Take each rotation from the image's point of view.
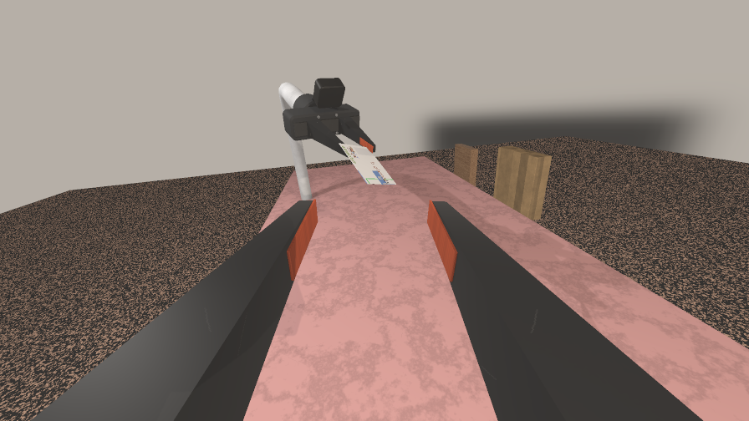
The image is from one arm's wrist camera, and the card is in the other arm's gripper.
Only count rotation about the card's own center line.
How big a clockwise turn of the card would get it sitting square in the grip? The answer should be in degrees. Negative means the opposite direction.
-19
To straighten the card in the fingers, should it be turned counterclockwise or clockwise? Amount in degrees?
19 degrees counterclockwise
